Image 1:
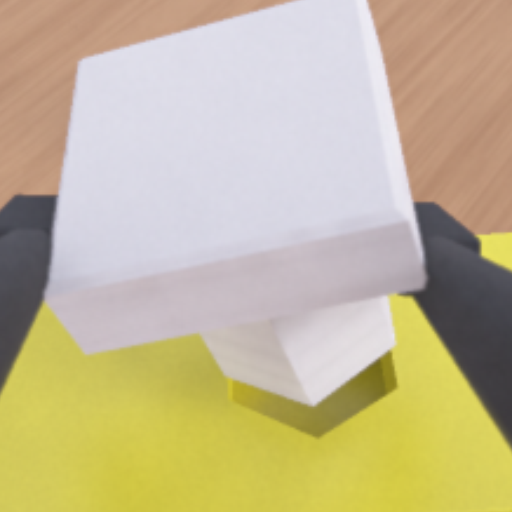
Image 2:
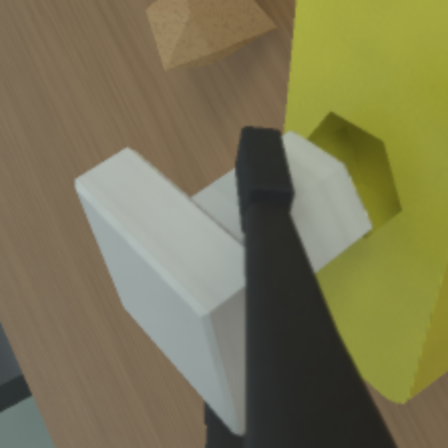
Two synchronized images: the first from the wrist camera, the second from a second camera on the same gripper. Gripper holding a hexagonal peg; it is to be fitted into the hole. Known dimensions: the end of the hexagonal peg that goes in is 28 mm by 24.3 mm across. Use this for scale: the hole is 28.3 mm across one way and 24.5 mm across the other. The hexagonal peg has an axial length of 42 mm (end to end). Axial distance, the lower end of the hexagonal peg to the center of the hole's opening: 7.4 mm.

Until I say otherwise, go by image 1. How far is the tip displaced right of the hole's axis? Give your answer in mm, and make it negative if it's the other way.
0.1

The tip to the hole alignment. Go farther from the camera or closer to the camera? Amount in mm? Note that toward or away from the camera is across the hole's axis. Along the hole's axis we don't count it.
0.0 mm

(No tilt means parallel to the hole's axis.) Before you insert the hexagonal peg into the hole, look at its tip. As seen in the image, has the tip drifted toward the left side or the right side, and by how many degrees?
The right side, 13 degrees

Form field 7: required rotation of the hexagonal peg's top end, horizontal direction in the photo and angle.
Right, 13°
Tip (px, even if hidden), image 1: [307, 322]
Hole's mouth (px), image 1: [307, 351]
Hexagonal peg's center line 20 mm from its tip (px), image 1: [267, 238]
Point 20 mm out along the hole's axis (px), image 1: [304, 267]
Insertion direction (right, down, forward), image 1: [0.10, 0.73, 0.67]
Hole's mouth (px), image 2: [348, 175]
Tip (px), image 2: [322, 187]
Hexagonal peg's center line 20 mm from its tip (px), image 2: [247, 242]
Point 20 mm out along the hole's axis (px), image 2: [275, 210]
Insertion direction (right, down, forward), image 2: [0.81, -0.32, 0.50]
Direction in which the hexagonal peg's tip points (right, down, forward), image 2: [0.78, -0.51, 0.36]
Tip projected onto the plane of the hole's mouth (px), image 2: [348, 175]
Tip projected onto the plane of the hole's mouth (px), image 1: [308, 351]

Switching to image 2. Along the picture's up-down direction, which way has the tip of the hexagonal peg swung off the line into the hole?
Upward
